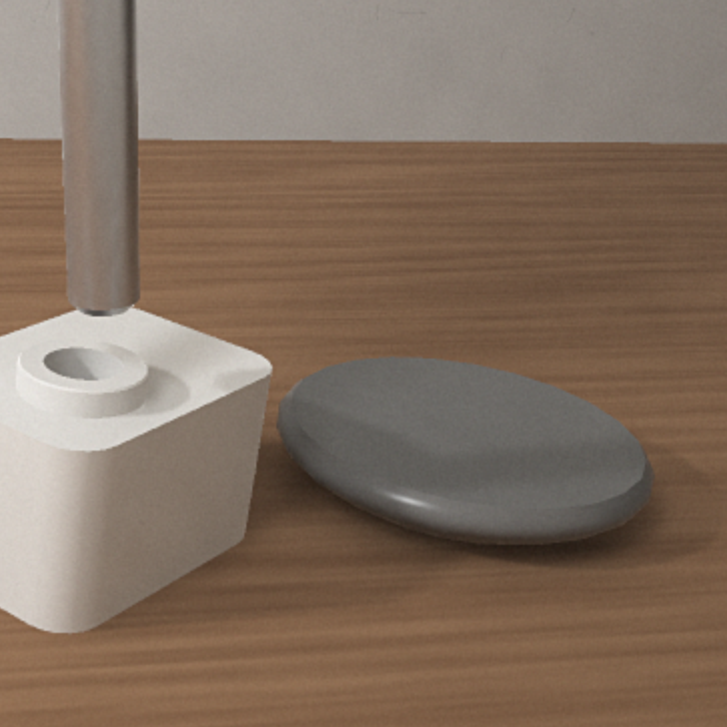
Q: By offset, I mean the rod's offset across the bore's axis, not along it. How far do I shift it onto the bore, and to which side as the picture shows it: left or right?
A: 2.9 mm to the left
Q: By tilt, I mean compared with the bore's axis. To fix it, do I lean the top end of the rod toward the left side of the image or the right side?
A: Right side
